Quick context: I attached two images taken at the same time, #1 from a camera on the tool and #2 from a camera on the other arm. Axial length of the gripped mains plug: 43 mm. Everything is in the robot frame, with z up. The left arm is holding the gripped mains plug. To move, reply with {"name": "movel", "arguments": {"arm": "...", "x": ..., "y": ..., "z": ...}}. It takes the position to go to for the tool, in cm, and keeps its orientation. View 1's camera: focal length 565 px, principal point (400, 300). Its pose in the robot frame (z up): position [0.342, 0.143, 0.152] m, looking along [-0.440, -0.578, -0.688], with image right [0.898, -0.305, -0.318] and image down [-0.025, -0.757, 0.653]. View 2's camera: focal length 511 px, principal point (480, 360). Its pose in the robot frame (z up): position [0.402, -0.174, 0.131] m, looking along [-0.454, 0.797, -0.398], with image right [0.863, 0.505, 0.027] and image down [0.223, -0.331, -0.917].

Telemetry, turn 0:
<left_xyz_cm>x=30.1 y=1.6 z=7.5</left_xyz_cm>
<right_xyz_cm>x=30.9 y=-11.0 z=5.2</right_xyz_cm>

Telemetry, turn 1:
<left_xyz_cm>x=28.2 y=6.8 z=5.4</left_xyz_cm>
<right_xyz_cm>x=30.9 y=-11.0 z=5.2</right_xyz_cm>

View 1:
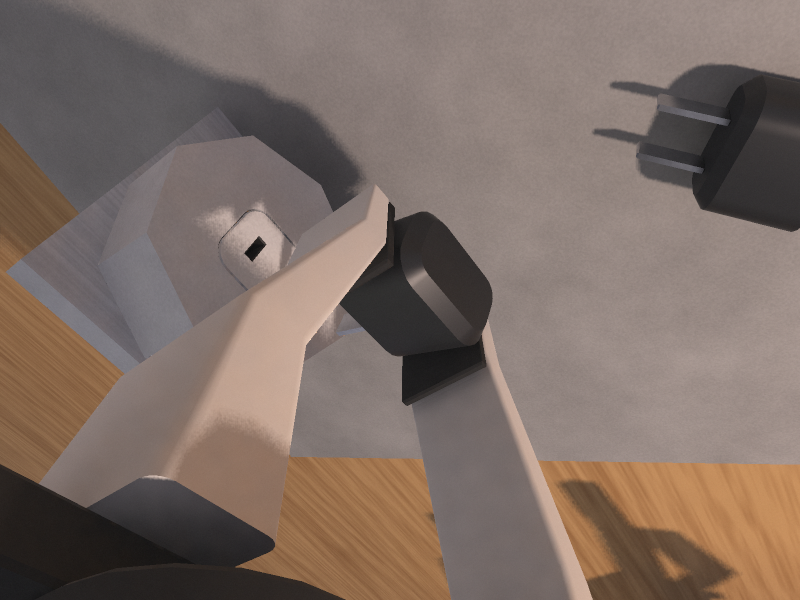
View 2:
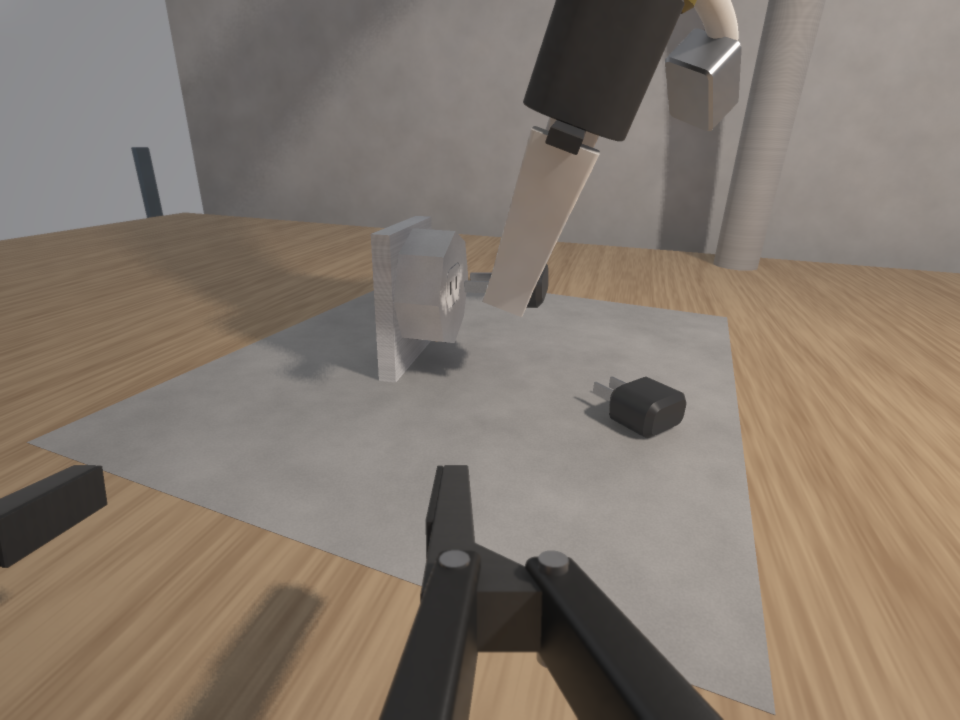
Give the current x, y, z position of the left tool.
x=28.2 y=6.8 z=5.4
